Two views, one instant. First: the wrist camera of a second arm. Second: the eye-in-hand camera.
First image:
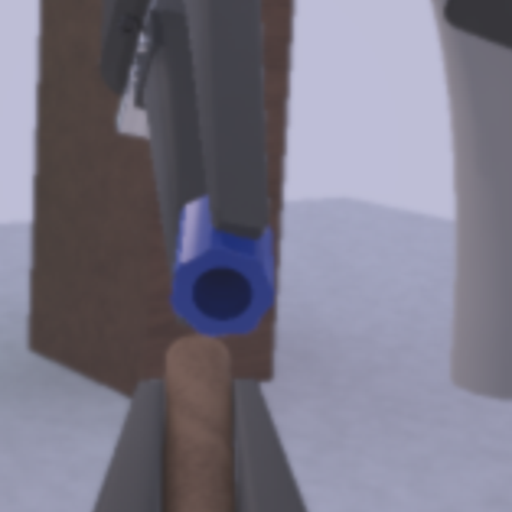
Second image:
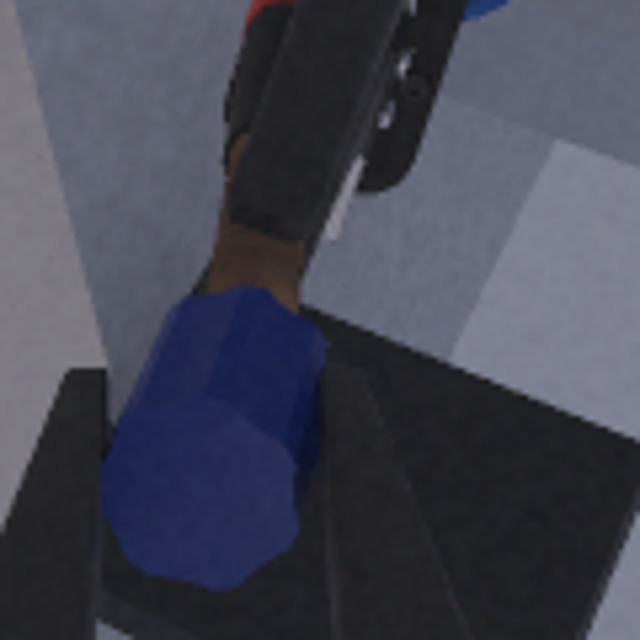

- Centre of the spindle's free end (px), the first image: (197, 360)
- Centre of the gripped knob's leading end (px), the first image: (222, 293)
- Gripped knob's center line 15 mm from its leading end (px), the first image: (223, 249)
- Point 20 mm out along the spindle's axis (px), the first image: (197, 279)
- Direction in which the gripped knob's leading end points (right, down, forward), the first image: [-0.03, 0.38, -0.93]
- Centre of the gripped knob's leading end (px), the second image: (239, 370)
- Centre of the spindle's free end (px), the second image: (250, 314)
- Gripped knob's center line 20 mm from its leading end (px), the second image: (199, 485)
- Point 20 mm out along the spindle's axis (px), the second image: (236, 427)
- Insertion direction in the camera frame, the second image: [0.07, -0.30, 0.95]
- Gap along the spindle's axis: 17.5 mm
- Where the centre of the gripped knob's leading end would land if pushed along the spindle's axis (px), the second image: (252, 276)
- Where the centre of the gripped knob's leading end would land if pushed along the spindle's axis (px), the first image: (225, 365)
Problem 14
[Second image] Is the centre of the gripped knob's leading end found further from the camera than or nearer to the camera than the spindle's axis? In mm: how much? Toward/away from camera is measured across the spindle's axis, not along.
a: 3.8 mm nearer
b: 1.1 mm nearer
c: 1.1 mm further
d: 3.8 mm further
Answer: a
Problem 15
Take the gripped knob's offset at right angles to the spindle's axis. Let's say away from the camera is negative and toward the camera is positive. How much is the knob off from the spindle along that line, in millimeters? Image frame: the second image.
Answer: +3.8 mm
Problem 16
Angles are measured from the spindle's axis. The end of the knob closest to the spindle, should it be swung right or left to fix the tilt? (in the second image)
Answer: It should be swung left.
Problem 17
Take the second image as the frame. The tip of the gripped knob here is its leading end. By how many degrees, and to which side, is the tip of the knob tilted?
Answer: 5° to the right
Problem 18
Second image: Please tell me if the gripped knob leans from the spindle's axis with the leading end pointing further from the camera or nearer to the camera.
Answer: Further
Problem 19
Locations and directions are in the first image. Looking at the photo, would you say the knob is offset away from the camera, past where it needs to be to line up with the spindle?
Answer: Yes
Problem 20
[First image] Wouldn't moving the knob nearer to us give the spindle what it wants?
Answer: Yes
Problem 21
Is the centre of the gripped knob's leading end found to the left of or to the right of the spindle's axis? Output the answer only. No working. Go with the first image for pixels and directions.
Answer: Right
